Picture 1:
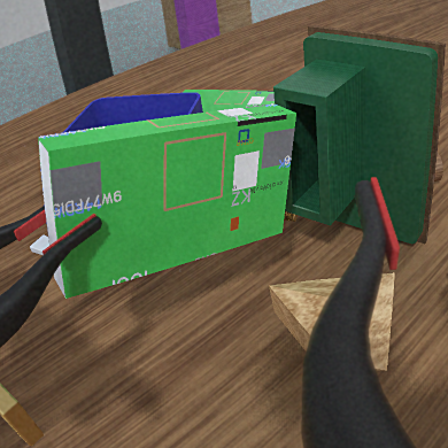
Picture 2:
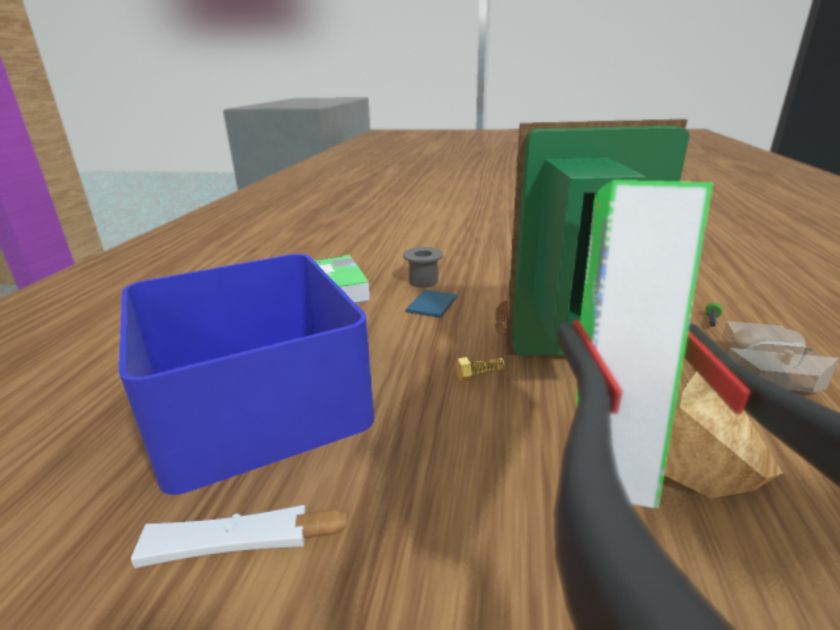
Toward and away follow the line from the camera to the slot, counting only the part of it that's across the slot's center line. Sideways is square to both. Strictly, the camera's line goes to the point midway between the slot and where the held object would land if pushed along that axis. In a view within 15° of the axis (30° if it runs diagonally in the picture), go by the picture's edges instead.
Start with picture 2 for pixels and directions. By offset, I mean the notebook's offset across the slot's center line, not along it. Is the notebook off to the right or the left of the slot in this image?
The left
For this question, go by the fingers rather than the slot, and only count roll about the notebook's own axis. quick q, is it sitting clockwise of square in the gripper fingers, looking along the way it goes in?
yes
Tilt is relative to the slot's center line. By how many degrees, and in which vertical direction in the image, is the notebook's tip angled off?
13° down
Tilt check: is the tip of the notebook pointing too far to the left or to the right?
right
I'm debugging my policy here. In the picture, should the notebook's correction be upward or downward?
Downward
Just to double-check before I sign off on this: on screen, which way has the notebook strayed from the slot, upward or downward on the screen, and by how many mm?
Upward, 4.8 mm
